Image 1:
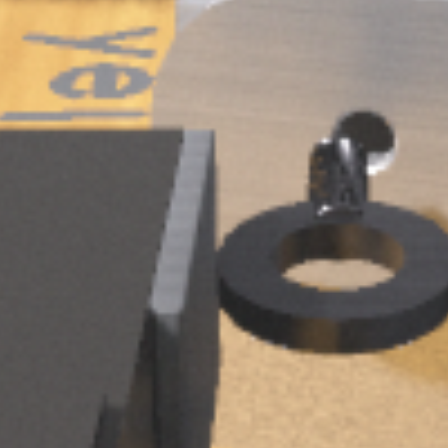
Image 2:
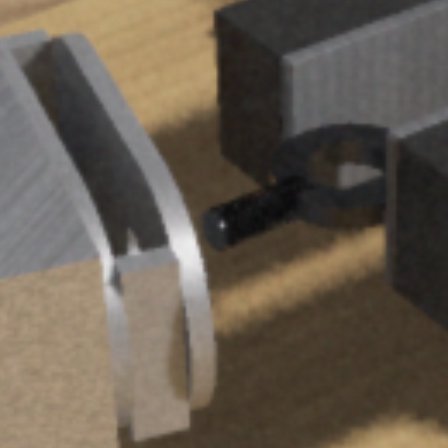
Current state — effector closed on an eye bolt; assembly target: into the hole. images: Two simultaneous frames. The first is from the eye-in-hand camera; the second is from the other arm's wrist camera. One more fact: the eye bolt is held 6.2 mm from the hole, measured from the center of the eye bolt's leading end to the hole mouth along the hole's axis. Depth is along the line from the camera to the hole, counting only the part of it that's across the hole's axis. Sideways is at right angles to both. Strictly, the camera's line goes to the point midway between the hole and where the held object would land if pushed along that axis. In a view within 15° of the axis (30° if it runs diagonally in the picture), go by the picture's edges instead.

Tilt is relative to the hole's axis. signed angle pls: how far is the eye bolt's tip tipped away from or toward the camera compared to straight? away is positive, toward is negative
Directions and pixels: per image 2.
-12°
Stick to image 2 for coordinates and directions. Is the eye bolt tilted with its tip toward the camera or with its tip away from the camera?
It's tilted 12° with its tip toward the camera.
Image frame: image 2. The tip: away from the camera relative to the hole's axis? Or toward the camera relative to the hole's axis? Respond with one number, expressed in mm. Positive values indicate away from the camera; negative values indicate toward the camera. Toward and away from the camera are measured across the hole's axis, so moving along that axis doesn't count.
-1.1
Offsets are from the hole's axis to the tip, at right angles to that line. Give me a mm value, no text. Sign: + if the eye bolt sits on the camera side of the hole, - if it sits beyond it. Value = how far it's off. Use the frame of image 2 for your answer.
1.1
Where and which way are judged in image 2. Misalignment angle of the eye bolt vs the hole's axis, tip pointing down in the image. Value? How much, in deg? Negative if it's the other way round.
+8
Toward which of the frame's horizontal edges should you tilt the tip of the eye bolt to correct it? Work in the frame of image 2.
Toward the top edge
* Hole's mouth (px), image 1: (364, 140)
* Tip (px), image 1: (338, 161)
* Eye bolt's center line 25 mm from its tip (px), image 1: (338, 322)
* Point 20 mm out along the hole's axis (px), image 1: (301, 251)
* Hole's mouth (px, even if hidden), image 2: (156, 246)
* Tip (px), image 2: (212, 231)
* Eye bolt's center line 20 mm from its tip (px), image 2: (360, 171)
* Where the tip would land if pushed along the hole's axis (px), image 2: (158, 243)
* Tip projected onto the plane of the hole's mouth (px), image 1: (356, 130)
